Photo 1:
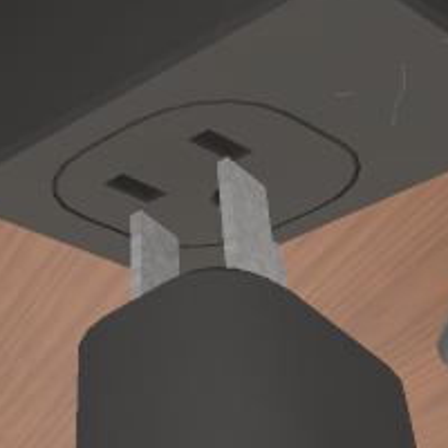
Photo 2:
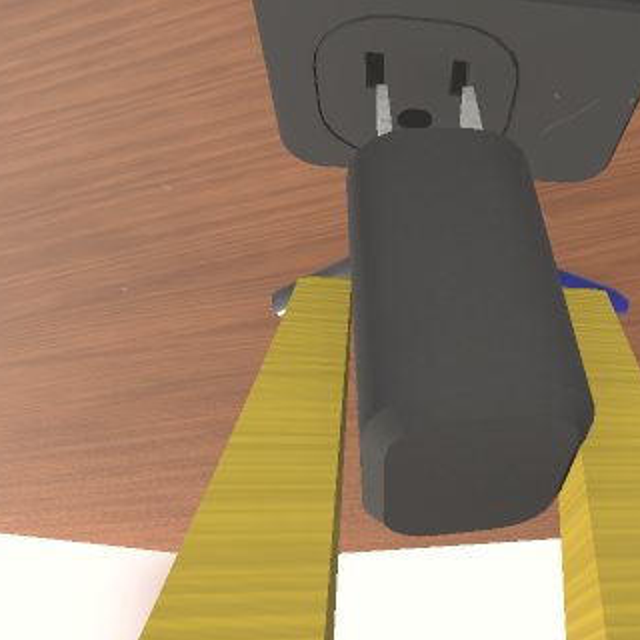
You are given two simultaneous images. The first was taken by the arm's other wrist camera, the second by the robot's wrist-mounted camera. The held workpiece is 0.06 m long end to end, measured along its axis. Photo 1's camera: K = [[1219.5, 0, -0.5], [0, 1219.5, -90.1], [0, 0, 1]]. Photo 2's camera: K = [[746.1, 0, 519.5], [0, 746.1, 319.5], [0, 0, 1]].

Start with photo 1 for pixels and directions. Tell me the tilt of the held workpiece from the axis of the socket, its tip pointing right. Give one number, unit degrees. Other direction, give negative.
+4
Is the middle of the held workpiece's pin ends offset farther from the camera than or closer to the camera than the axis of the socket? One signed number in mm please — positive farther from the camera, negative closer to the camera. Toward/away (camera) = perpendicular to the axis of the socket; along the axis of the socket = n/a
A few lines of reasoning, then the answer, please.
Photo 1: tip at (226, 222), socket at (206, 181)
Photo 2: tip at (422, 130), socket at (417, 97)
Let g be the gap along the axis, d the offset away from photo 1's camera, and s the offset to the right in photo 1
s ≈ 1.5 mm
In photo 1 it looks 4.8 mm out along the axis: 0.89 g + 0.45 d = 4.8
In photo 2 it looks 0.9 mm across the axis (right is positive): -0.59 d + 0.81 s = 0.9
Solving: g = 5.1 mm, d = 0.5 mm
So: +0.5
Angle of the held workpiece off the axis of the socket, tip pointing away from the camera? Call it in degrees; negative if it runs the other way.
+16
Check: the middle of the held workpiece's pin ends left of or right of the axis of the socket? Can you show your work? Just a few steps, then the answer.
Tip at (226, 222), socket at (206, 181)
Gap along the axis ≈ 5.2 mm
Pushed straight in, it lands at (219, 181)
Its miss has a component of 13.1 px right
Scale that way ≈ 8.73 px/mm
Offset = 13.1 / 8.73 = 1.5 mm
So: right
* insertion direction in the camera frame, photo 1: [-0.05, -0.76, 0.65]
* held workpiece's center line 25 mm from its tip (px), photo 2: (440, 247)
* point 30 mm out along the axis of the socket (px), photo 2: (413, 268)
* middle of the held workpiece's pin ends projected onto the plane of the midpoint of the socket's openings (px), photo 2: (423, 103)
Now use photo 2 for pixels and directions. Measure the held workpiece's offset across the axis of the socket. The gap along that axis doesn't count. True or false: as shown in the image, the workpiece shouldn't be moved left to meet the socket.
False
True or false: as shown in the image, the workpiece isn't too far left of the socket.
True
